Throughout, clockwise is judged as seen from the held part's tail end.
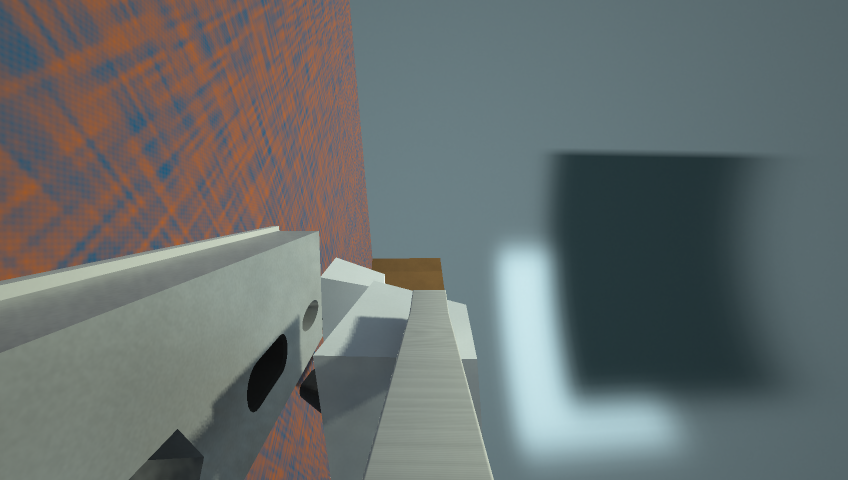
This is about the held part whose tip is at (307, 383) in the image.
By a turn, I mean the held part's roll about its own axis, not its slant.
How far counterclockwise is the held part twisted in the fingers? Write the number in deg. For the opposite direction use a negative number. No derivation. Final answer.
-10.4

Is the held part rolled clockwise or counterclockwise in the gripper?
clockwise

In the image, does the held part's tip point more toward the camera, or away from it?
away
